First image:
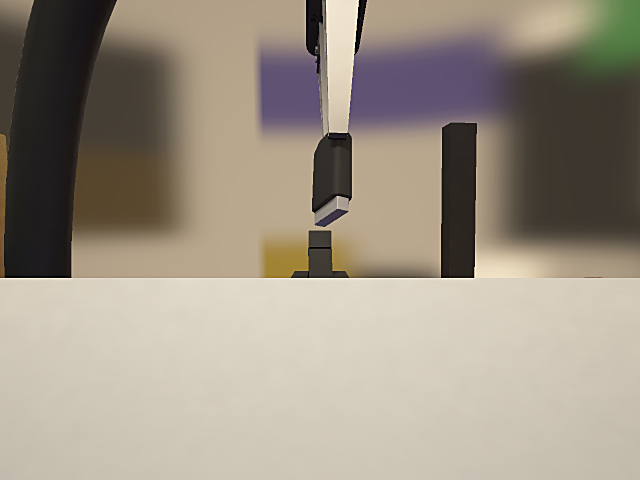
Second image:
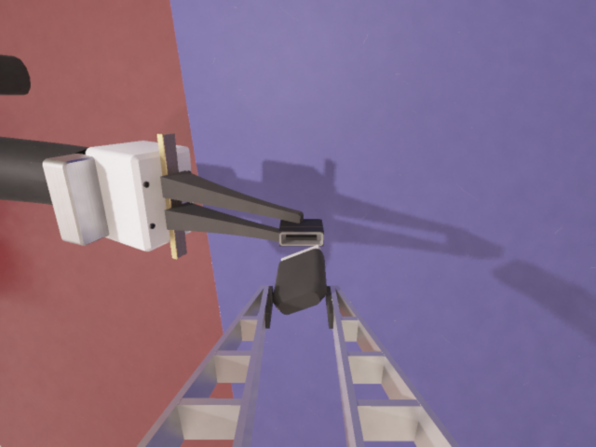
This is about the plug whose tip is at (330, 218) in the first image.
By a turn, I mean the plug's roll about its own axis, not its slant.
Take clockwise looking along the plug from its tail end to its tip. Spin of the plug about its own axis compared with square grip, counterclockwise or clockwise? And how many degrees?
24 degrees counterclockwise
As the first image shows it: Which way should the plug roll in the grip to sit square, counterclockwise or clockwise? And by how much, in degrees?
24 degrees counterclockwise
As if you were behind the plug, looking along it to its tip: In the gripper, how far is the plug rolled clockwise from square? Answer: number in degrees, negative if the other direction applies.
-24
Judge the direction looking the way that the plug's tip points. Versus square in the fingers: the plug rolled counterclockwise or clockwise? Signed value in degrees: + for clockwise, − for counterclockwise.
-24
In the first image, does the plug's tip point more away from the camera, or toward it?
Toward
